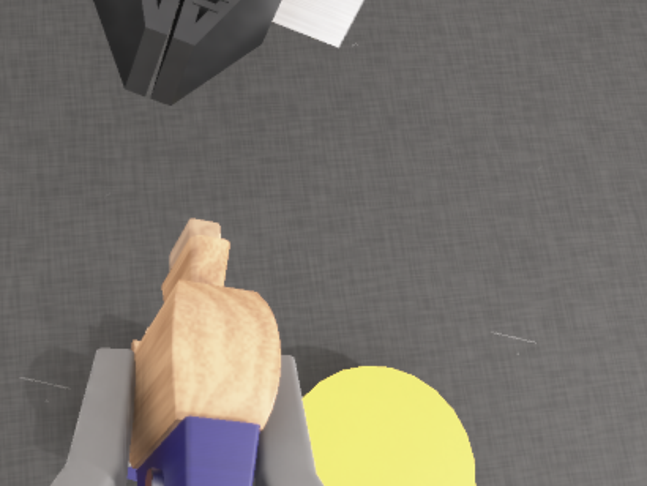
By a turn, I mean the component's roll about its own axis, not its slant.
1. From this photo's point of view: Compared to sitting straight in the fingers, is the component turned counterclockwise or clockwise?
clockwise
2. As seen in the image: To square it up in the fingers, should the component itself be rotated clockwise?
no
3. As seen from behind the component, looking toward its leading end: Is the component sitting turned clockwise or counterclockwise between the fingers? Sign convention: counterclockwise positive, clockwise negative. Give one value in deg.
-17
